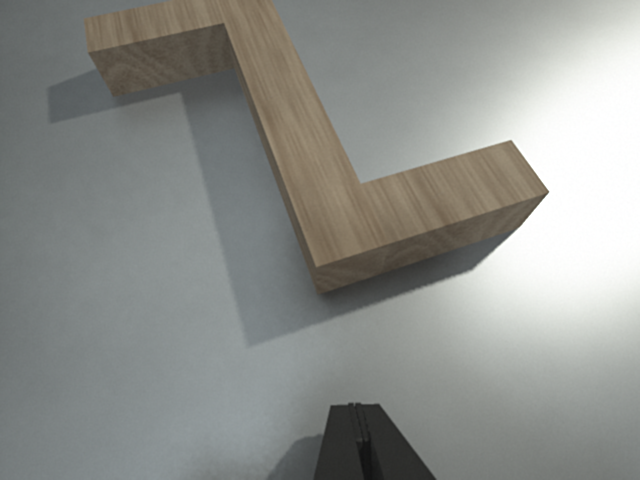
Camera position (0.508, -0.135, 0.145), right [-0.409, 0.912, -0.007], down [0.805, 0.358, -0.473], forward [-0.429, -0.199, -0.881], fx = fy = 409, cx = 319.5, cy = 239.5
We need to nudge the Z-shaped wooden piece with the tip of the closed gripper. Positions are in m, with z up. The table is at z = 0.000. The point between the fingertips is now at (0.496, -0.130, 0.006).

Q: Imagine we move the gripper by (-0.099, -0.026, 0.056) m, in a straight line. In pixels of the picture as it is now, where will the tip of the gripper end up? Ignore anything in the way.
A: (407, 51)

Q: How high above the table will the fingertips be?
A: 0.062 m

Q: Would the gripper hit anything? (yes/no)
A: no
